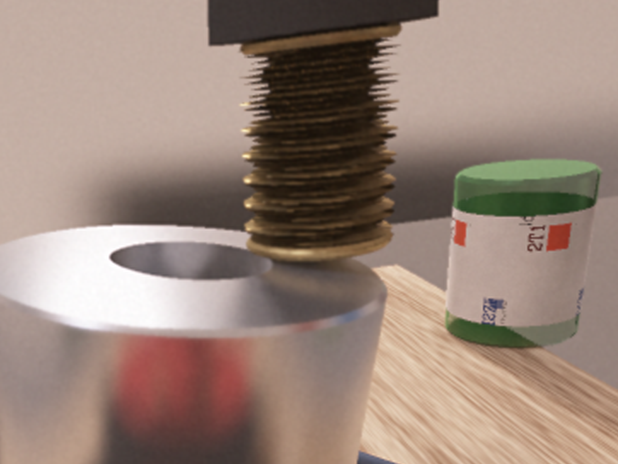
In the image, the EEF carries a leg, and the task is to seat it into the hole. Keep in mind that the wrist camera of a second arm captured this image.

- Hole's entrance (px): [189, 258]
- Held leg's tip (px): [317, 244]
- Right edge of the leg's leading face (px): [386, 240]
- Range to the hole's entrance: 8.1 cm
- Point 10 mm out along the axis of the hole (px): [196, 161]
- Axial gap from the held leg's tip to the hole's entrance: 1.0 mm
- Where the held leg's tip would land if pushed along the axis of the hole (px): [315, 254]
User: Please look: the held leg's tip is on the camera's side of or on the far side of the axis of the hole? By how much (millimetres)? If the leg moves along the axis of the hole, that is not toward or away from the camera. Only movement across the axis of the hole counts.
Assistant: Far side, 6.3 mm
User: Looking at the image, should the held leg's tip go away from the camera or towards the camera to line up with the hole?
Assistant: Towards
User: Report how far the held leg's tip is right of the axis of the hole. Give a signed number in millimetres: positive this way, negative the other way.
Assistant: 13.4
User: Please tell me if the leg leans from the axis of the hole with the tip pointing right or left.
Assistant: Right
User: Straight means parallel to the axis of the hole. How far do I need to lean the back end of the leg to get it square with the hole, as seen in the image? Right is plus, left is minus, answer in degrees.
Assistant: 7°
